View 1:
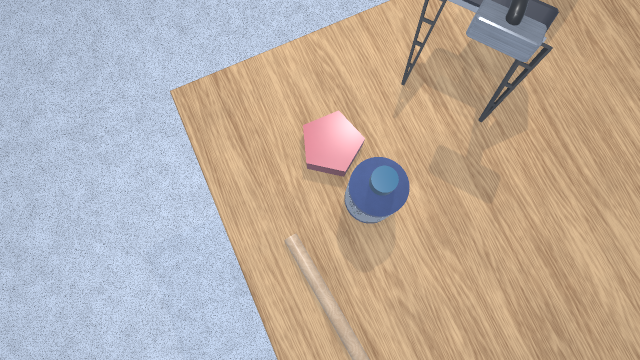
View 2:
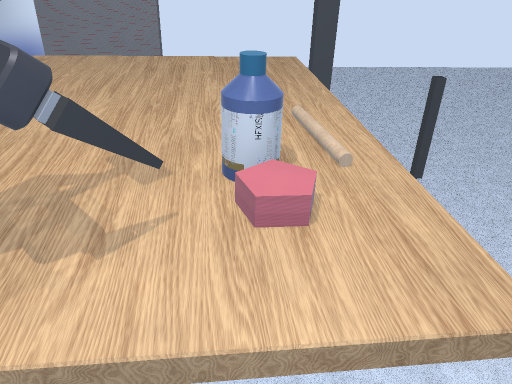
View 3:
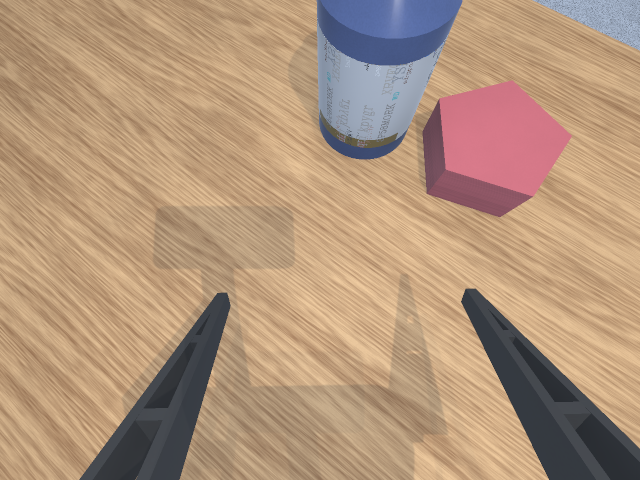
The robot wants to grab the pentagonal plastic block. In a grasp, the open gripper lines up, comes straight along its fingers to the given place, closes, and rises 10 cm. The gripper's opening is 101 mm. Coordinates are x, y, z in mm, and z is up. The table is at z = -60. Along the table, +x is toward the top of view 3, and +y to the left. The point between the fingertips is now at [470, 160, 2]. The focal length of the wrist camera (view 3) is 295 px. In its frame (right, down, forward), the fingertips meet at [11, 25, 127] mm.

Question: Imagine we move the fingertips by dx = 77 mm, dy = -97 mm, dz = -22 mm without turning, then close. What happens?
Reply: The fingers miss it, and close on air.

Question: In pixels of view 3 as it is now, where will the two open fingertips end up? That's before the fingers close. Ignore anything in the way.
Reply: [421, 166] and [597, 163]

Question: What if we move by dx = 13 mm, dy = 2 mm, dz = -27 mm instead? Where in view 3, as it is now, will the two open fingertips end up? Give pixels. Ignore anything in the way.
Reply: [243, 278] and [433, 274]
